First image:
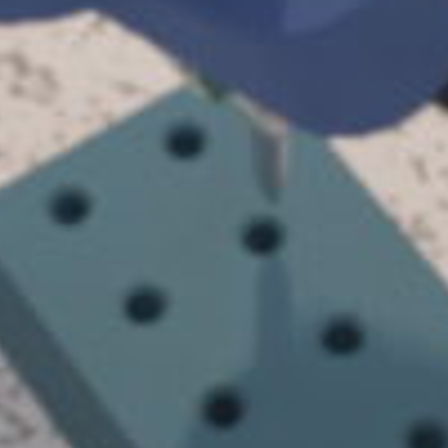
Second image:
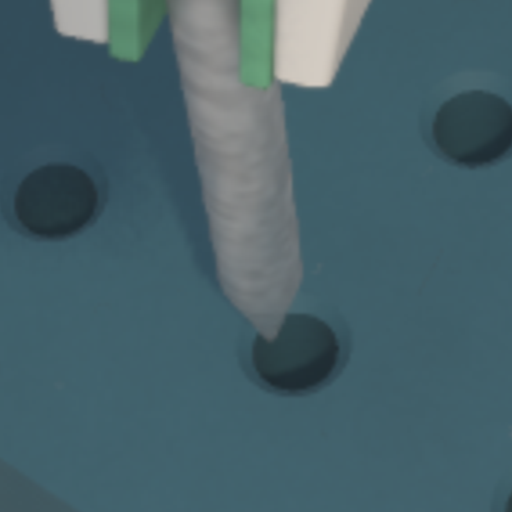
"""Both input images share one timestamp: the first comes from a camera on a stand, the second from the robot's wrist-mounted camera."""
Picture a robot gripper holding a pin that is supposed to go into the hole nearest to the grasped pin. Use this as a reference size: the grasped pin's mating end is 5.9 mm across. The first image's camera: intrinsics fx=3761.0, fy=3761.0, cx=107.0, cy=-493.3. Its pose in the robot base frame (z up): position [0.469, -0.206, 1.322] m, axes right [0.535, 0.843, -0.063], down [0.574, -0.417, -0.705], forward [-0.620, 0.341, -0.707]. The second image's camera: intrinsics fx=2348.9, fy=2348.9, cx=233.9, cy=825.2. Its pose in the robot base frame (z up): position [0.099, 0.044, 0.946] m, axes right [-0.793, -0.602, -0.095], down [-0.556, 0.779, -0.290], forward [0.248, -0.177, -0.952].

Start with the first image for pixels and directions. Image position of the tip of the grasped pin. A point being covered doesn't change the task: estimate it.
(273, 204)
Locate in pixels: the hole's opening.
(262, 236)
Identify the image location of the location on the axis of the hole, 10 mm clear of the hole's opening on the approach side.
(260, 202)
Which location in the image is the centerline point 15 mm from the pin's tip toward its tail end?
(269, 152)
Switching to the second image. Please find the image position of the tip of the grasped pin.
(270, 335)
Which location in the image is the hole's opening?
(293, 344)
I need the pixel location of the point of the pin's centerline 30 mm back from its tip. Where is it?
(233, 95)
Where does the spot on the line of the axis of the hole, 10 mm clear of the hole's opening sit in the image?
(284, 277)
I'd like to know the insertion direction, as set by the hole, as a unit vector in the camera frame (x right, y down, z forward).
[0.09, 0.29, 0.95]
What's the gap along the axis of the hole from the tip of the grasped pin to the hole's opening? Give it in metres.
0.0063 m
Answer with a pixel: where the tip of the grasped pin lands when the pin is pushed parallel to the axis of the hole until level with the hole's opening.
(277, 375)
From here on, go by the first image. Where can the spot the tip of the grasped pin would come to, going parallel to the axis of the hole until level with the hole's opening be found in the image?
(274, 225)
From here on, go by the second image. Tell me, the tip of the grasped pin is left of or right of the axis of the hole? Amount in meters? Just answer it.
left, 0.0016 m
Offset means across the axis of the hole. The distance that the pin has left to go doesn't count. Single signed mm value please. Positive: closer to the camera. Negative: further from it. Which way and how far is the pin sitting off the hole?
2.4
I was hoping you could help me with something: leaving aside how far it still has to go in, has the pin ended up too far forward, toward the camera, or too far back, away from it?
forward
